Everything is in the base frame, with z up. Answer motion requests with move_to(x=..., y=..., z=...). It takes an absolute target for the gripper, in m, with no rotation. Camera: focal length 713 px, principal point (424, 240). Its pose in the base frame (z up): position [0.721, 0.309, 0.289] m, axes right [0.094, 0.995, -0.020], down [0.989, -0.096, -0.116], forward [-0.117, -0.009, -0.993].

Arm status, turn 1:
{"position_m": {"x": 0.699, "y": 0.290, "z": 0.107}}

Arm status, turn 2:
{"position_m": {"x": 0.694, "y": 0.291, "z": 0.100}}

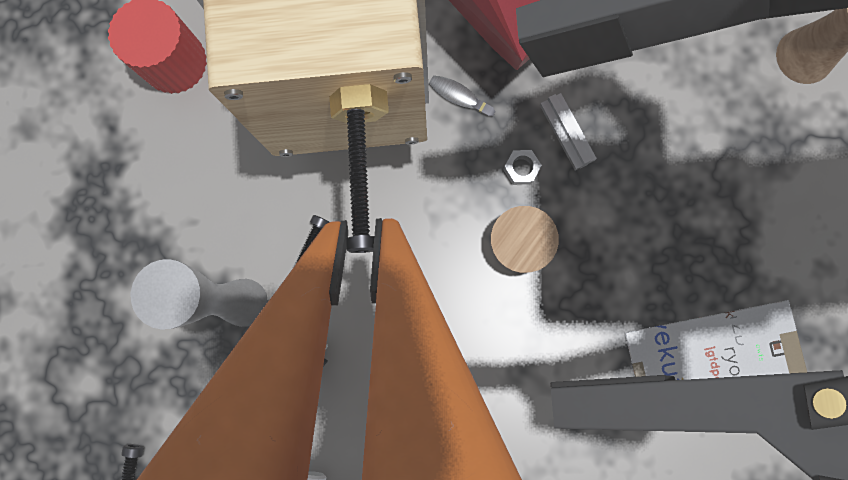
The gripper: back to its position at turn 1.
move_to(x=0.699, y=0.290, z=0.107)
